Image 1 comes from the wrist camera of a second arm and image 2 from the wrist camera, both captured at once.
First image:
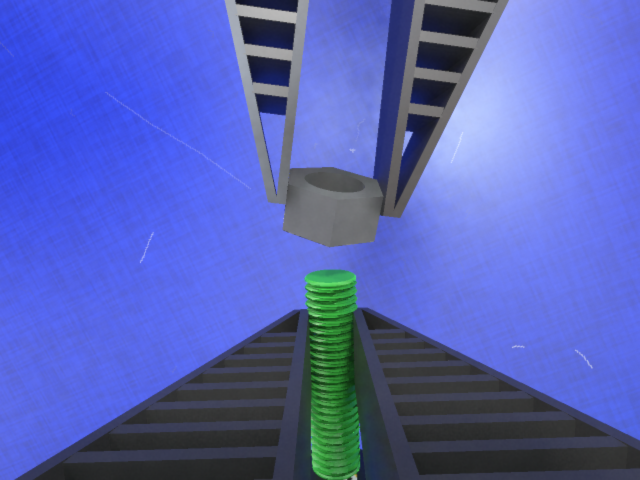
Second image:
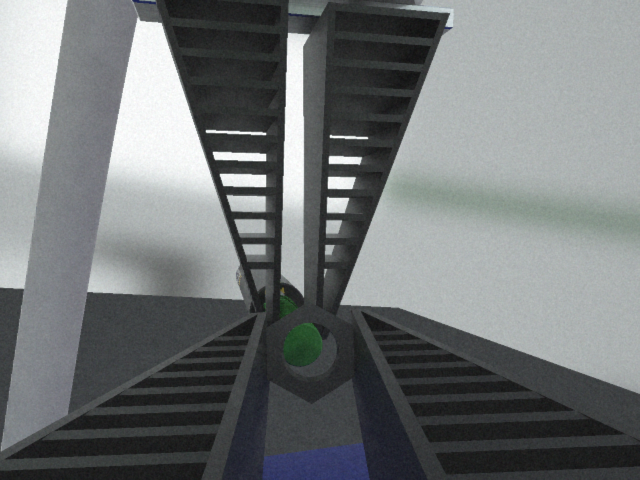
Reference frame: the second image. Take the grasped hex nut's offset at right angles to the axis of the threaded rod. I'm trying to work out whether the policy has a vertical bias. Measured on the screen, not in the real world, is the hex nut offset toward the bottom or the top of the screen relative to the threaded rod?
Top
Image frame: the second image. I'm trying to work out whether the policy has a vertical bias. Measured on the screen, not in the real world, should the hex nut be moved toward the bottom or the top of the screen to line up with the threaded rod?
Bottom
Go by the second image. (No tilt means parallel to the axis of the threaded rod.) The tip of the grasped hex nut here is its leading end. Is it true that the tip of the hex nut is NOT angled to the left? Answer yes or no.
yes
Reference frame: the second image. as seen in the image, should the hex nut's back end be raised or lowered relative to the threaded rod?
it should be lowered.
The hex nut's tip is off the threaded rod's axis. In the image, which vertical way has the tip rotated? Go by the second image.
Down
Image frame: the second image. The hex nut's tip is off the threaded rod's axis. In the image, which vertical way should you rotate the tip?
Up
